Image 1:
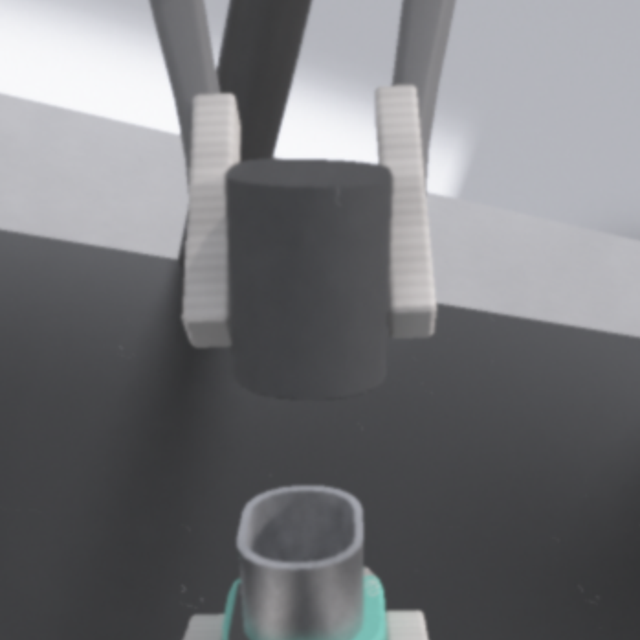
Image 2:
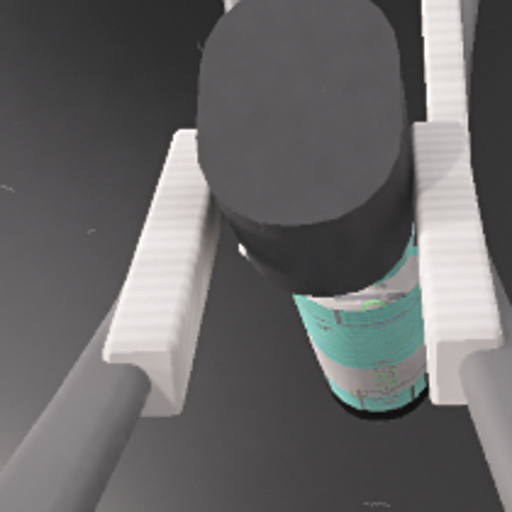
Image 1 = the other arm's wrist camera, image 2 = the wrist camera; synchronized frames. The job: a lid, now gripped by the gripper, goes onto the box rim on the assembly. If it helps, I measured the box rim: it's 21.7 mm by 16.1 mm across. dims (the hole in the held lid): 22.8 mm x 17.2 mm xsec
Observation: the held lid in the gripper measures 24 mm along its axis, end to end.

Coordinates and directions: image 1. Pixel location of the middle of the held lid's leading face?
(310, 365)

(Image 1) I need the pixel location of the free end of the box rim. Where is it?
(301, 523)

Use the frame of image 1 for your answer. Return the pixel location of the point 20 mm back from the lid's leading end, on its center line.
(310, 208)

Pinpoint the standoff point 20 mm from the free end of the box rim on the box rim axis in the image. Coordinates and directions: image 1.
(295, 380)

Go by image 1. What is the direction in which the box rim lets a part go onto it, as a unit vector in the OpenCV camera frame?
[0.01, 0.91, 0.42]

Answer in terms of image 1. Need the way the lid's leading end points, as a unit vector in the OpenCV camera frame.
[-0.02, 0.91, 0.42]

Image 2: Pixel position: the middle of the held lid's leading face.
(327, 185)

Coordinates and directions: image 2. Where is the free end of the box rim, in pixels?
(349, 177)

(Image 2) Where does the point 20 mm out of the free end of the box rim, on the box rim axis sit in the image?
(339, 116)

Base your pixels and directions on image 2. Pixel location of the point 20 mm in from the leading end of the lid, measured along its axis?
(304, 114)

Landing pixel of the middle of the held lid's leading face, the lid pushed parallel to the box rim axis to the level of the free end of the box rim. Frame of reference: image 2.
(339, 237)

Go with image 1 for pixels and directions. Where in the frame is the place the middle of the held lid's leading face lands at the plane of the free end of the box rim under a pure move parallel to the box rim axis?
(314, 495)

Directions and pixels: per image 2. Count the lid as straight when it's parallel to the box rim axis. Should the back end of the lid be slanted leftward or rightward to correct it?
It should be slanted rightward.

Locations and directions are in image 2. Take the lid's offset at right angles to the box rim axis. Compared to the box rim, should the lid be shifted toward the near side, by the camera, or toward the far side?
Toward the far side, 7.5 mm.

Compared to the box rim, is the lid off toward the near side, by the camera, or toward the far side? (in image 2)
Toward the near side, 7.5 mm.

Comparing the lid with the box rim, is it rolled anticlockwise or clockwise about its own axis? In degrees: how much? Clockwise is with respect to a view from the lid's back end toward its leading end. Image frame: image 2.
0°

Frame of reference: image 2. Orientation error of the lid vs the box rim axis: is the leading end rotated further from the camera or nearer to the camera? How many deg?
Nearer, 1°

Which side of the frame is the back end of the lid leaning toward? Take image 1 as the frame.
Right

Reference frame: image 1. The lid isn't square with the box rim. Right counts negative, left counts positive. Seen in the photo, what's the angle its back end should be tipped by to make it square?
2°
